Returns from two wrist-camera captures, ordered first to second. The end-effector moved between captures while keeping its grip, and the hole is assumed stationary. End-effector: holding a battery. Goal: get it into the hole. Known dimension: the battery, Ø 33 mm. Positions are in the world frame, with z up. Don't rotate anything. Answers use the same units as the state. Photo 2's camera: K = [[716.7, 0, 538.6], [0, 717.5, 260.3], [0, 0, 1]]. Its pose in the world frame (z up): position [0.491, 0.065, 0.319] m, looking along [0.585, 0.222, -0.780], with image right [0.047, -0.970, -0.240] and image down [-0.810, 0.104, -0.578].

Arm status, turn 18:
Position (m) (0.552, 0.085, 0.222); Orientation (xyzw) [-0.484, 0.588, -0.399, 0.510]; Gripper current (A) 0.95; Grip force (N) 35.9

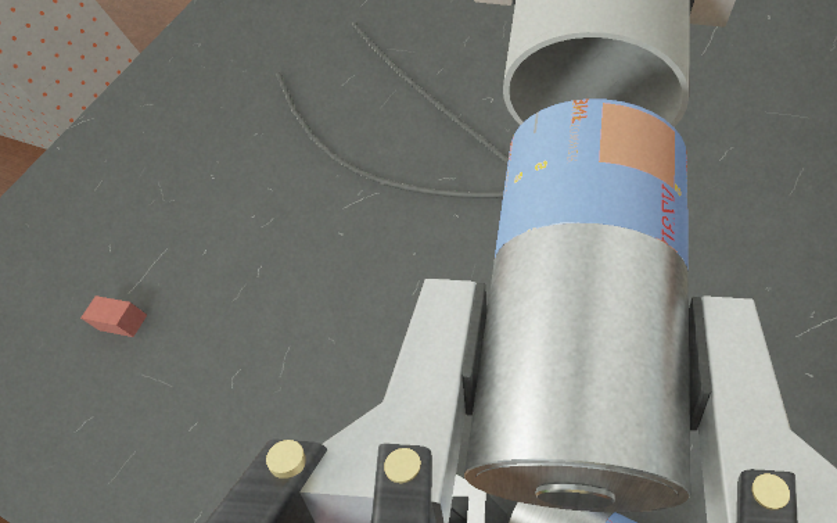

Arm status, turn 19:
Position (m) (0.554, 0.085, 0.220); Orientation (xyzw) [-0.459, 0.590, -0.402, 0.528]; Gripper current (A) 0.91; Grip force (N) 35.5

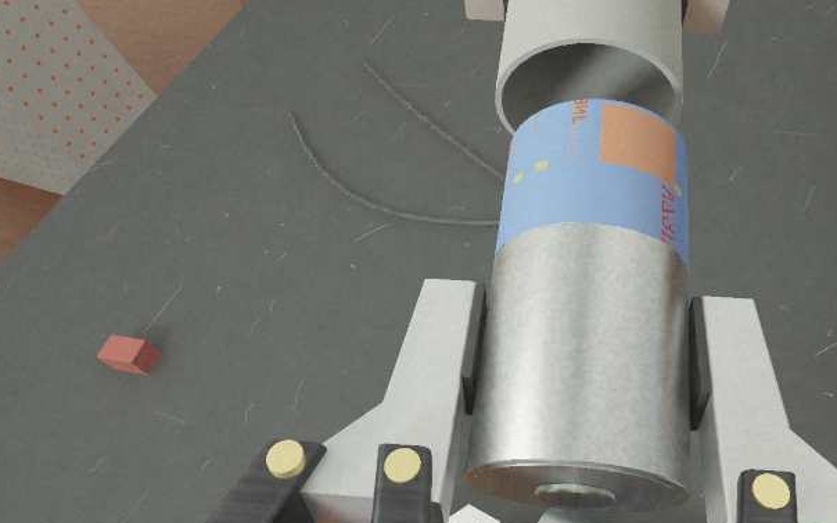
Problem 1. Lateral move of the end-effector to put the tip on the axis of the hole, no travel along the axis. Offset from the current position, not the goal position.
(0.000, 0.002, 0.001)
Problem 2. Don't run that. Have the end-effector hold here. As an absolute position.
(0.554, 0.085, 0.220)
